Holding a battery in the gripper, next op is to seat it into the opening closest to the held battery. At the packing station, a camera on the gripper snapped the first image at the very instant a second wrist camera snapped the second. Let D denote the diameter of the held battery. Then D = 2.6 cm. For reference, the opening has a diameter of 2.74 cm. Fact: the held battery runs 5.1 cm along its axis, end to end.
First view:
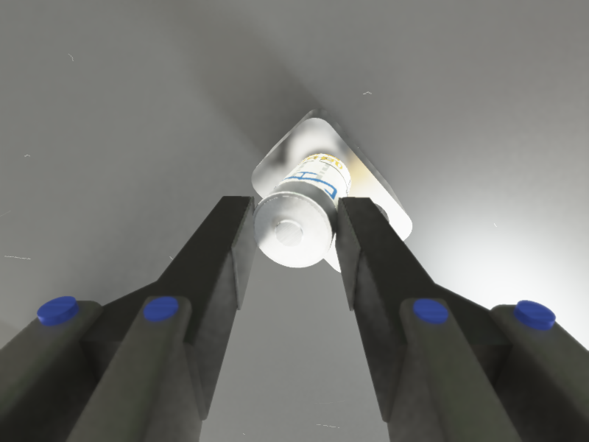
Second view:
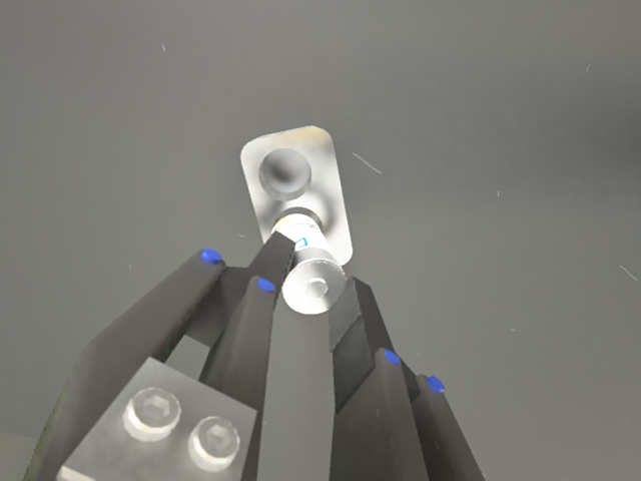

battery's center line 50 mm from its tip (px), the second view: (315, 287)

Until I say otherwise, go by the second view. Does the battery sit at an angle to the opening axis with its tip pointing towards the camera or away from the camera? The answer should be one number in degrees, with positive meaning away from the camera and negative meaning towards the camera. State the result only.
-5

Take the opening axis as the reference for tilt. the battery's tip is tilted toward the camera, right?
yes
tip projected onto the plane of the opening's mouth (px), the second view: (295, 233)
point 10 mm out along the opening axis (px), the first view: (320, 189)
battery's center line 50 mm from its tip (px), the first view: (290, 232)

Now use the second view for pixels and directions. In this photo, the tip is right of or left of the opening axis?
left

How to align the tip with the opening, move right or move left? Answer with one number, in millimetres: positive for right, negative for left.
1.5

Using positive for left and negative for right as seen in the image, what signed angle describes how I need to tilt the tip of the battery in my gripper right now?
-9°

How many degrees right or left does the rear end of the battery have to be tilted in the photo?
9° left.
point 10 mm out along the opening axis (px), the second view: (298, 236)

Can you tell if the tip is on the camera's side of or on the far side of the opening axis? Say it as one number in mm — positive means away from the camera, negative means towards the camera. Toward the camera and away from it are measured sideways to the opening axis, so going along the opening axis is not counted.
1.6

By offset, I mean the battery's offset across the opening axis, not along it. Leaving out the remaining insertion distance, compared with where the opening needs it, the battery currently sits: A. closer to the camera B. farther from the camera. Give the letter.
B
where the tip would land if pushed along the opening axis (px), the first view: (322, 177)
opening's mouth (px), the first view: (321, 182)
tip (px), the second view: (295, 237)
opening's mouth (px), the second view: (298, 230)
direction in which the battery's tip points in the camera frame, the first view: [0.28, -0.42, 0.86]
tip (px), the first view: (321, 182)

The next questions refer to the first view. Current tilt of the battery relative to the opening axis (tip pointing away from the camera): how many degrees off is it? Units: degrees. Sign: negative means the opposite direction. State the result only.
-1

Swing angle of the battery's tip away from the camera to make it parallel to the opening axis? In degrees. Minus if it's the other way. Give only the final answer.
1

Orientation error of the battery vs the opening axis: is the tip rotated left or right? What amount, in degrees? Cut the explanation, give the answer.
right, 10 deg

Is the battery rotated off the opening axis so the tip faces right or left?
right
